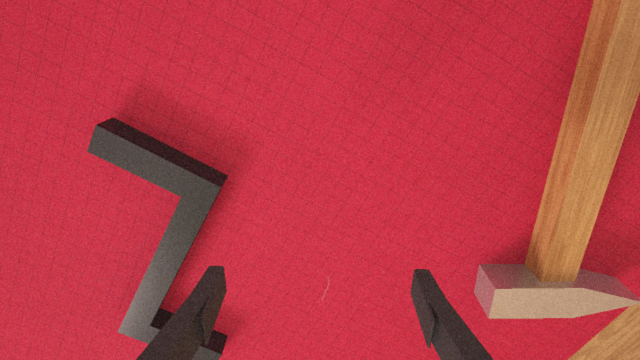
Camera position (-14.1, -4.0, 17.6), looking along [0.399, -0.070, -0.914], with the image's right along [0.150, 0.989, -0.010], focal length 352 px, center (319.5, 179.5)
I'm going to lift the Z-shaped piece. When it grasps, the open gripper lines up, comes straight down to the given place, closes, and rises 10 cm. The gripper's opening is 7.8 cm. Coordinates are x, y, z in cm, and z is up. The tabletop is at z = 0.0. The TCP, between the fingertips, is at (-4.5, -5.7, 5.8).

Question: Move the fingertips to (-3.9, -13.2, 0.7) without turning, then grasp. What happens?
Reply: It's held firmly, and lifts cleanly.

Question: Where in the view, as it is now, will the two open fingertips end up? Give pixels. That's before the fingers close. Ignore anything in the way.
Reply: (122, 242) and (258, 244)

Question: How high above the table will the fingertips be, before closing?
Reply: 0.7 cm
